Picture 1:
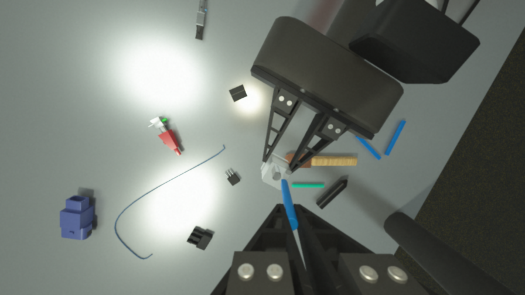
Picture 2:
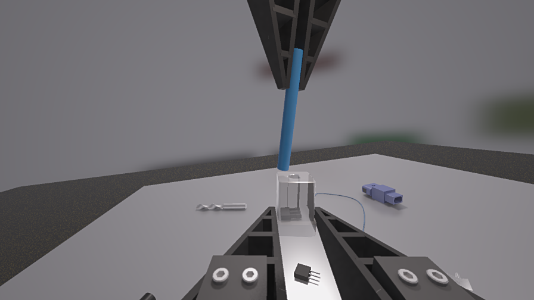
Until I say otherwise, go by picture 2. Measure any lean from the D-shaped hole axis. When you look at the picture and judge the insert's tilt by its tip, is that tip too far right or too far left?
The tip is too far left.

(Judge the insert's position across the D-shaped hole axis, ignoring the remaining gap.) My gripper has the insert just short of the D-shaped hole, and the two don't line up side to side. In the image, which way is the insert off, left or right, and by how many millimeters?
Left, 7.3 mm

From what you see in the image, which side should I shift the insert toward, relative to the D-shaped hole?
The right
